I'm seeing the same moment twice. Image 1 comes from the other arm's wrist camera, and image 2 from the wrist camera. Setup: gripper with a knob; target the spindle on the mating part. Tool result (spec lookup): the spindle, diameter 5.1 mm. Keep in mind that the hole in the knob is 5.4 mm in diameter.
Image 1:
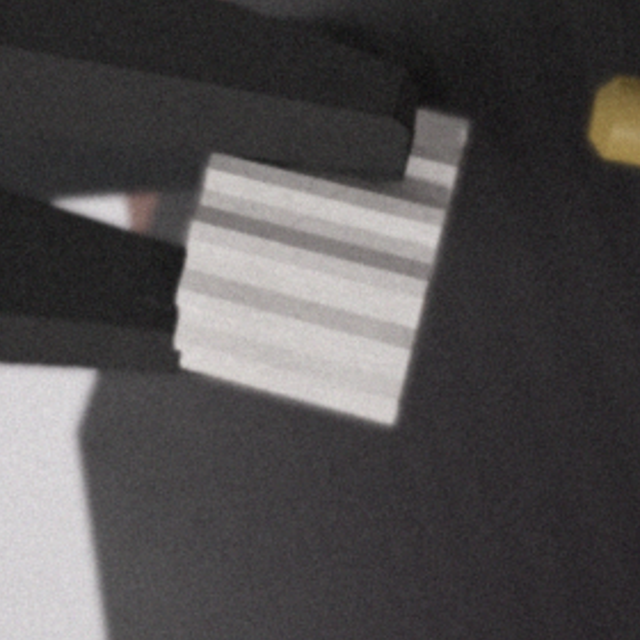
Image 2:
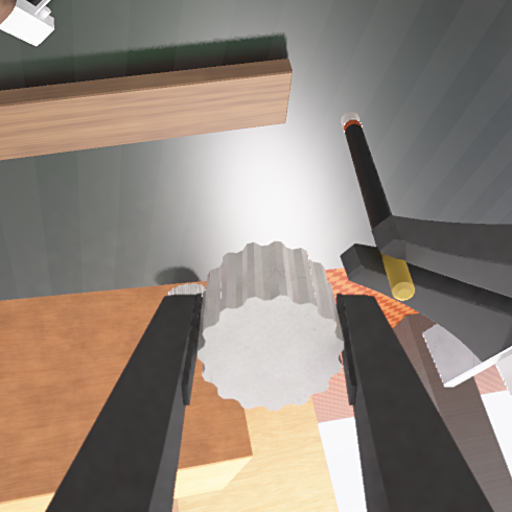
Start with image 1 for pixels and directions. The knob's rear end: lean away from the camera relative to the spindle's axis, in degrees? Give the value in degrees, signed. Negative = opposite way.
-1

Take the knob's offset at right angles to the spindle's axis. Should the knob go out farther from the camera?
No

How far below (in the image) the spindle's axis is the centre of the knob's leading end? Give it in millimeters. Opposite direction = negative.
13.5

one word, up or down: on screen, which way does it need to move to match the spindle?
up

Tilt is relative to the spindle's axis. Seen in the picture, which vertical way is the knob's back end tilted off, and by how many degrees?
Up, 3°

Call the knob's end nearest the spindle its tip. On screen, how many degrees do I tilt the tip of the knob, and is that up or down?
3°, up
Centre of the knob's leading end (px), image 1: [432, 271]
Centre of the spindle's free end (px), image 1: [593, 113]
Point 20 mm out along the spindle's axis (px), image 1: [281, 53]
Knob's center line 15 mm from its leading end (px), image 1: [266, 228]
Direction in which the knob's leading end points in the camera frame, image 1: [0.96, 0.24, -0.11]
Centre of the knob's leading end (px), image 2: [267, 296]
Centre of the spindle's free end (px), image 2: [404, 294]
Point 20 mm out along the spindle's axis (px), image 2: [423, 355]
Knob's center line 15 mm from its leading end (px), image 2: [270, 342]
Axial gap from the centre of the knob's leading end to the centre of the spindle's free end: 8.7 mm
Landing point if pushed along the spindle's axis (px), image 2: [267, 272]
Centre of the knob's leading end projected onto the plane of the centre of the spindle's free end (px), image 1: [531, 292]
